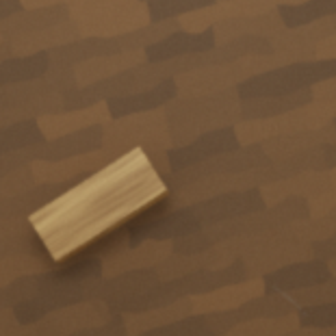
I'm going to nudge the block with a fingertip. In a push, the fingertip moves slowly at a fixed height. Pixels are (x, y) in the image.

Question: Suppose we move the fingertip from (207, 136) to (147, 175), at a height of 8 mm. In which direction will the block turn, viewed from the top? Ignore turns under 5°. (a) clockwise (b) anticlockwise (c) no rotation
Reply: c
